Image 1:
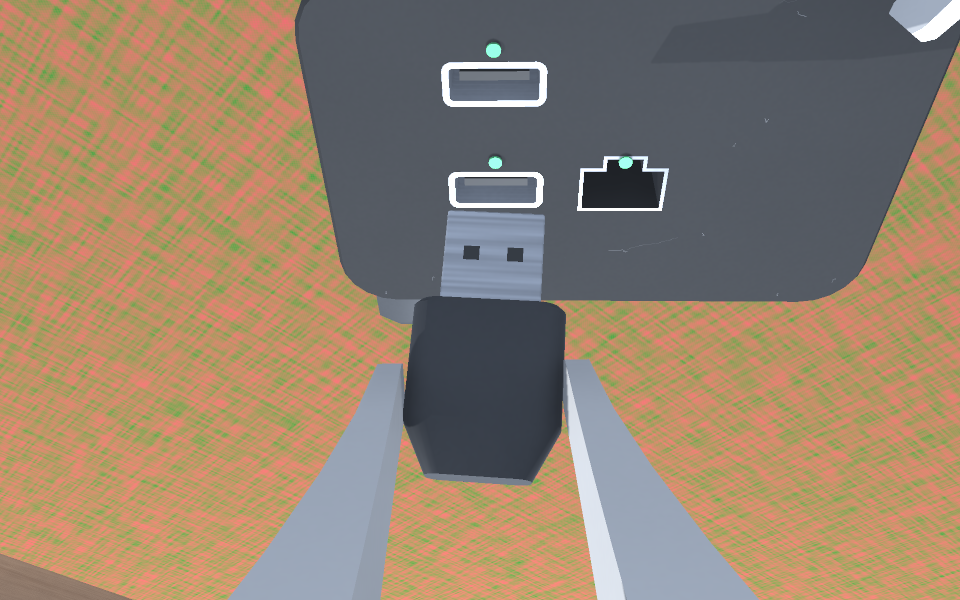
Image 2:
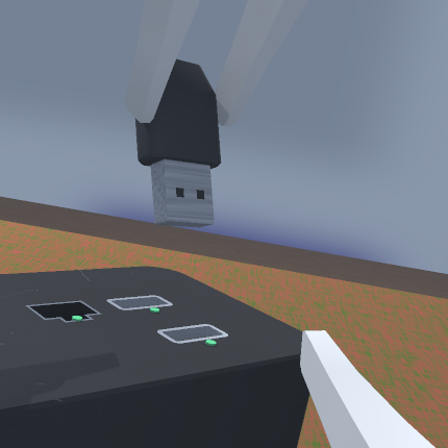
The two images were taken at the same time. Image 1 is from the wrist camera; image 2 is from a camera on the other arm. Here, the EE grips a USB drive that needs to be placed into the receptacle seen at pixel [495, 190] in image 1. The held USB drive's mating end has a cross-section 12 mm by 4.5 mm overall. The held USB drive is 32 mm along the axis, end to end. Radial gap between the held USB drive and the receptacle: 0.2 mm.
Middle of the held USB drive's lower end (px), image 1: (496, 219)
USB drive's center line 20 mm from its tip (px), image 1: (485, 373)
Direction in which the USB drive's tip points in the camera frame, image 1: [0.07, -0.93, 0.35]
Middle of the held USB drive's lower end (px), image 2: (184, 224)
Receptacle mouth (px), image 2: (140, 302)
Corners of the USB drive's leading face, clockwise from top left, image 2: (153, 225), (168, 220), (215, 224), (200, 227)
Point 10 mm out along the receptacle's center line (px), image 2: (146, 258)
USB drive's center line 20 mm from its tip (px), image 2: (177, 125)
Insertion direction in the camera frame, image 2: [-0.15, 0.95, 0.29]
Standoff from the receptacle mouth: 20 mm
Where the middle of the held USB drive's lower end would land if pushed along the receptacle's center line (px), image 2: (168, 321)
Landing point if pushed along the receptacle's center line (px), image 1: (499, 128)
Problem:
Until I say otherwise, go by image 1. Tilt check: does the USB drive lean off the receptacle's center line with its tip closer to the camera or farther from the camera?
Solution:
Closer
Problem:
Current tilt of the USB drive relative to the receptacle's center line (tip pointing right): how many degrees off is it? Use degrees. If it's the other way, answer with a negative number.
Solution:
2
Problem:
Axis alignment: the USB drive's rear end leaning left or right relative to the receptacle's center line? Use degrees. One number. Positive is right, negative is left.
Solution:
-2
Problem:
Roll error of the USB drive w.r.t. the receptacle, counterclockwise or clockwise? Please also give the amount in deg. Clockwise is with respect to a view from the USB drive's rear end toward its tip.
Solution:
0°
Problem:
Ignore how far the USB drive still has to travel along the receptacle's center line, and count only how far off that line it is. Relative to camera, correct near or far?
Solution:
Far
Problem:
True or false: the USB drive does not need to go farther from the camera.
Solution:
False
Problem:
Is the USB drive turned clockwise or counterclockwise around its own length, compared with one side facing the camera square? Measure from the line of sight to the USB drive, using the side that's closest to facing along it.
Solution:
Counterclockwise
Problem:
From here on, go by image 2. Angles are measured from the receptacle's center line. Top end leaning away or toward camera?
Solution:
away
